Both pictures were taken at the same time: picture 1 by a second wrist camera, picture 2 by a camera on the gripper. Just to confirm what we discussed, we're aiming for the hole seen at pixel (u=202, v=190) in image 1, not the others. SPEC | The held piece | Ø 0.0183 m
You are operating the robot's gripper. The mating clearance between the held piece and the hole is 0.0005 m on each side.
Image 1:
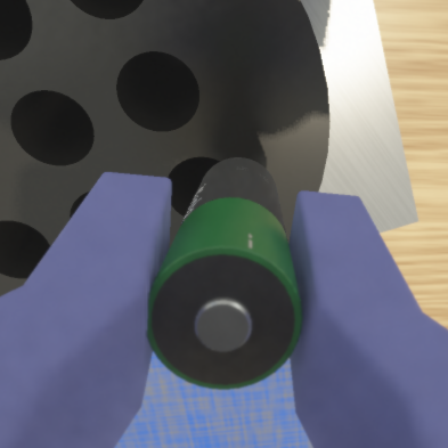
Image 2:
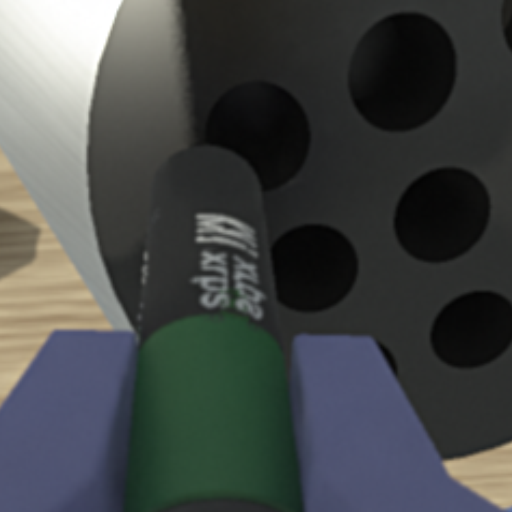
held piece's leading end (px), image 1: (238, 195)
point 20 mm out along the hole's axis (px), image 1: (197, 231)
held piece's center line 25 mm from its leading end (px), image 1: (235, 225)
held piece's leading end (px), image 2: (206, 196)
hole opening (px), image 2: (257, 138)
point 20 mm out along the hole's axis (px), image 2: (262, 164)
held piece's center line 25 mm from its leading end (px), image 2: (208, 290)
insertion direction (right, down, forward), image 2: [-0.06, -0.52, 0.85]
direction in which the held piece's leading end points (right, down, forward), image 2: [-0.09, -0.72, 0.69]
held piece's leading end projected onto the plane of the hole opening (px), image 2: (208, 175)
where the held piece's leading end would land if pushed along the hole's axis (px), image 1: (238, 169)
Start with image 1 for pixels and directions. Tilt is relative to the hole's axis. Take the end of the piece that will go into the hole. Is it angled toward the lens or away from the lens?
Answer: Away from the lens
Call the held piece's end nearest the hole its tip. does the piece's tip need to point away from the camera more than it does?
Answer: no
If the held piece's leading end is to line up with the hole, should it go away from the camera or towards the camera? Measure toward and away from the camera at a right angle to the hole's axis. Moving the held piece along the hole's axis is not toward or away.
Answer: away
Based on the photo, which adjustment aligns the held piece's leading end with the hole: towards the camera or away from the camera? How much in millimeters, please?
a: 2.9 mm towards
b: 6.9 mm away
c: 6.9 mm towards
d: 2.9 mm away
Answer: b
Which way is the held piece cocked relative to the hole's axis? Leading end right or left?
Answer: right
